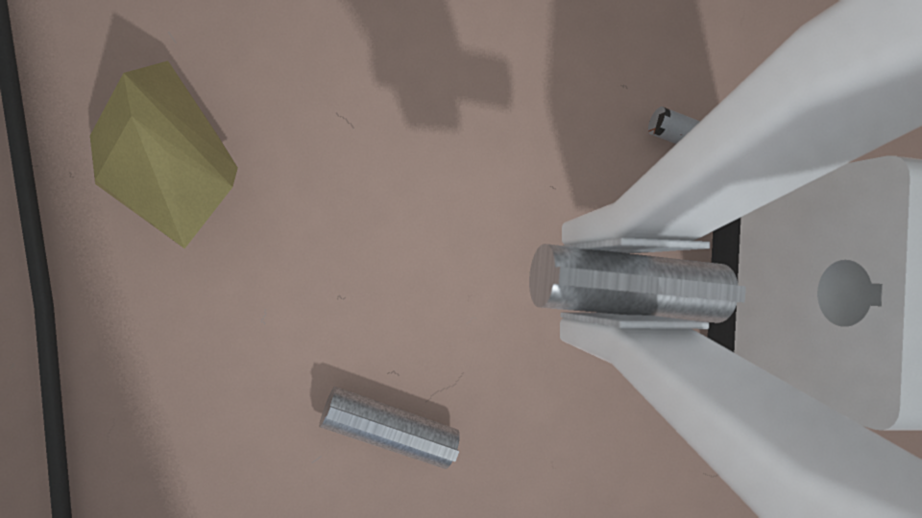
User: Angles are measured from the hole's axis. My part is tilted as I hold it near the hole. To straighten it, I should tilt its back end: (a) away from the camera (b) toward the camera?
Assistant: a
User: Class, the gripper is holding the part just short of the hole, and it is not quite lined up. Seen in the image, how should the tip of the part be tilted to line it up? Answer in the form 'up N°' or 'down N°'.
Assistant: up 2°
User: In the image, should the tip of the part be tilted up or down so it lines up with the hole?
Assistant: up
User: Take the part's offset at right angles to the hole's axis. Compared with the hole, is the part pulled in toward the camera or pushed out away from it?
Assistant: Pushed out
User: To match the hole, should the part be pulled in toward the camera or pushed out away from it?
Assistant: Pulled in
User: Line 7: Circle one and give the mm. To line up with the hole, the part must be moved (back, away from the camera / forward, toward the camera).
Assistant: Forward, toward the camera, 13.9 mm
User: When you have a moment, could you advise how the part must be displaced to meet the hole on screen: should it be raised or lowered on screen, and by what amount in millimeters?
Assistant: Raised, 1.8 mm
